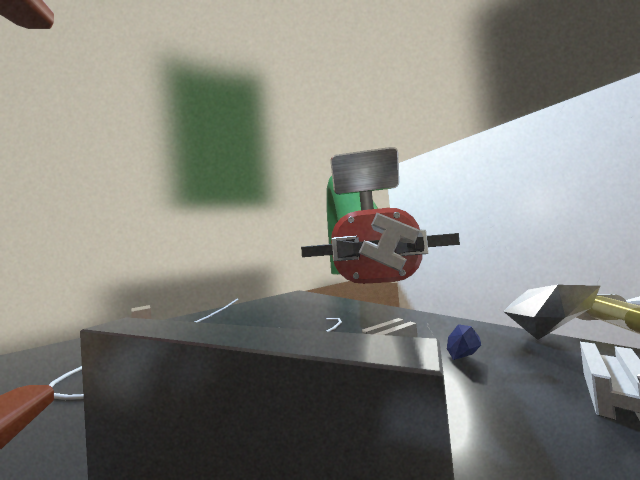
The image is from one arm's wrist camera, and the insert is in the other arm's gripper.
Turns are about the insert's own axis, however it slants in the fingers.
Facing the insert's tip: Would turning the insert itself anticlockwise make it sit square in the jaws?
Yes

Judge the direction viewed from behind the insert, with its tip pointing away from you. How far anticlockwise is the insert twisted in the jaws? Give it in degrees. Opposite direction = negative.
29

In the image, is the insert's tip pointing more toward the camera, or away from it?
Toward

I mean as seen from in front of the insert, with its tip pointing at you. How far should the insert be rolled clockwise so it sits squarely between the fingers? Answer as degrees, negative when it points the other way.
-29
